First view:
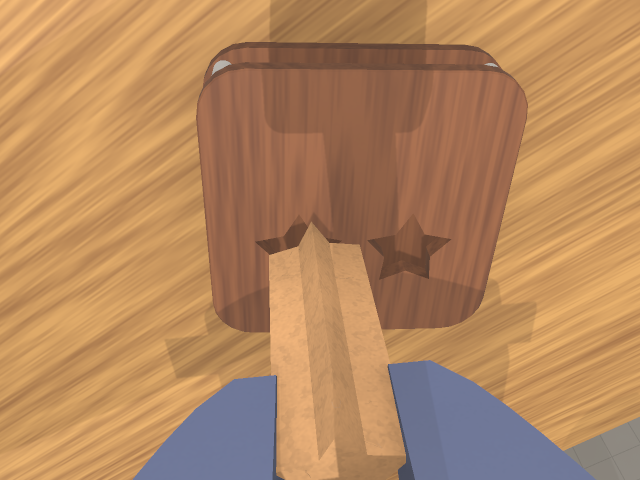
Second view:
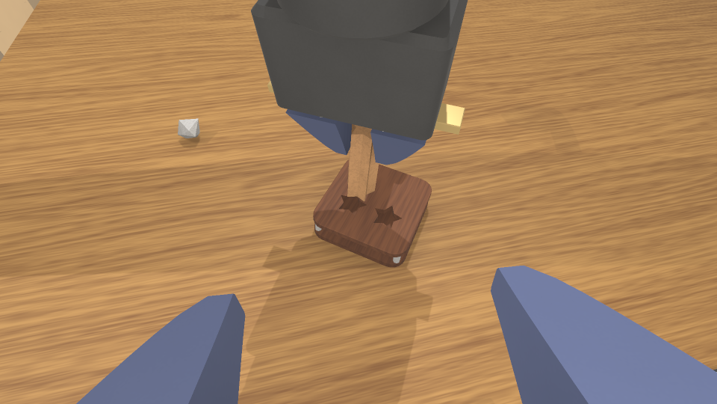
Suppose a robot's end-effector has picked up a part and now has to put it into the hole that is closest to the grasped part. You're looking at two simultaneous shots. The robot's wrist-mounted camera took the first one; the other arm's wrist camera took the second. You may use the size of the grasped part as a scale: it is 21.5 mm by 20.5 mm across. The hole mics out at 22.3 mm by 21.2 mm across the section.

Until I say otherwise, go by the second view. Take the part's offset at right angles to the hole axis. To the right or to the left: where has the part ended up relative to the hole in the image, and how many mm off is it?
To the right, 5.3 mm
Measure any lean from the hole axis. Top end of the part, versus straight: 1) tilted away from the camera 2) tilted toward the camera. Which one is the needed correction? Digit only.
2
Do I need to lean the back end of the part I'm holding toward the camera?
Yes.
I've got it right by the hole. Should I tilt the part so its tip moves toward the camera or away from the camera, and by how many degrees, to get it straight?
Tip away from the camera, 2°
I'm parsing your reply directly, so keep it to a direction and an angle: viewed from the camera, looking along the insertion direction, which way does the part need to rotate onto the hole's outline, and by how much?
clockwise 6°
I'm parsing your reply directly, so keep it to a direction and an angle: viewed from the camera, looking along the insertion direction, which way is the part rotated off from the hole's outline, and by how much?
counterclockwise 6°
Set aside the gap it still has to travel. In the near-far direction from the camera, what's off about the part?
It's too far from the camera.
